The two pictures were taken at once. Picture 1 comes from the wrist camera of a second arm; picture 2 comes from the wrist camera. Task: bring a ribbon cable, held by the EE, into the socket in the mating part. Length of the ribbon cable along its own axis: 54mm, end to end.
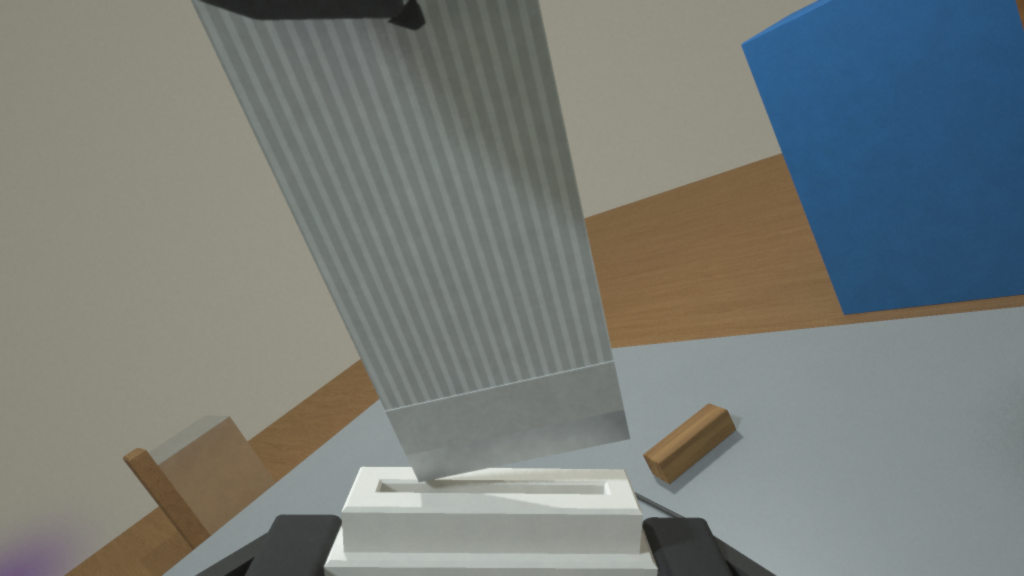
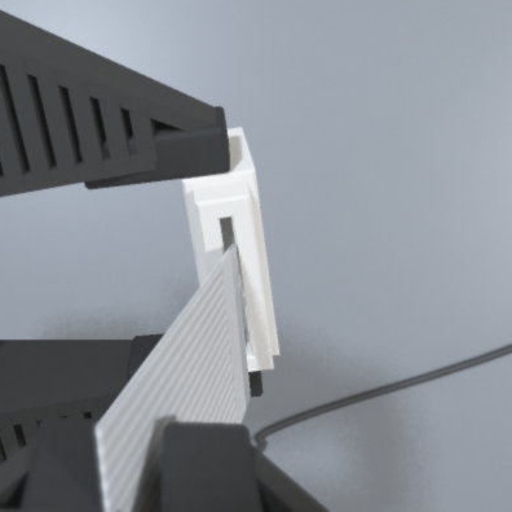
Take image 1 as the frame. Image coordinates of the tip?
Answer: (522, 459)

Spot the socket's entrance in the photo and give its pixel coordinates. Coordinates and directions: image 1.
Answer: (493, 486)

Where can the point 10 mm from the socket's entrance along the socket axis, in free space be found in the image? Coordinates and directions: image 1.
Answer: (495, 399)

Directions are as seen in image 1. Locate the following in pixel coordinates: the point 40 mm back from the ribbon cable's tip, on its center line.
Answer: (385, 57)

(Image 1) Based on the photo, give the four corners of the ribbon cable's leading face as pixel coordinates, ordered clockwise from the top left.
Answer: (423, 477), (625, 436), (626, 439), (422, 481)

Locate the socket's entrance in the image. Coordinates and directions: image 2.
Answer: (236, 290)

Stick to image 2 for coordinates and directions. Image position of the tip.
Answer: (241, 320)

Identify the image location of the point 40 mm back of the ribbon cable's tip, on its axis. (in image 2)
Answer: (167, 470)

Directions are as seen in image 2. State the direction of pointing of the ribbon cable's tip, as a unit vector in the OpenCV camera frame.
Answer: [0.29, -0.10, 0.95]

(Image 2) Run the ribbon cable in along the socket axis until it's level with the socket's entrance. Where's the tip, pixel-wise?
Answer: (239, 307)

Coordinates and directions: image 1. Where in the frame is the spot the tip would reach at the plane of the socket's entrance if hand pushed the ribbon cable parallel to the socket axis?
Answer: (521, 486)

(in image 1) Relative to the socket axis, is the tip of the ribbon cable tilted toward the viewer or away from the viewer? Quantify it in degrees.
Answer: away, 14°

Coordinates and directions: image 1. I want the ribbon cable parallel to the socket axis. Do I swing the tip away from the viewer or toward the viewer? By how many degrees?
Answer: toward, 14°

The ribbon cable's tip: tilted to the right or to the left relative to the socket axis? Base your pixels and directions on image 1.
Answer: right

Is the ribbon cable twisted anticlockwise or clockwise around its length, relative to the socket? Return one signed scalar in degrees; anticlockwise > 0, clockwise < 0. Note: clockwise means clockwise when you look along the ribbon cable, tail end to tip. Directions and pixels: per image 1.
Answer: -1

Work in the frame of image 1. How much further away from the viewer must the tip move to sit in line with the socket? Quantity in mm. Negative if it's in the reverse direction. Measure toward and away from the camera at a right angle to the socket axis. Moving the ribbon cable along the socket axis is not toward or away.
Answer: 0
